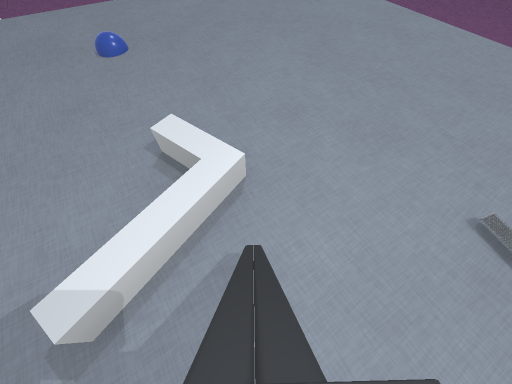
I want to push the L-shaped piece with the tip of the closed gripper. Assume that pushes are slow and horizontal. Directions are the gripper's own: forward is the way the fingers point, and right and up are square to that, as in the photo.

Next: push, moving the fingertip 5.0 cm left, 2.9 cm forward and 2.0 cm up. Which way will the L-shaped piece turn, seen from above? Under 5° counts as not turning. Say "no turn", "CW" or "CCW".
no turn
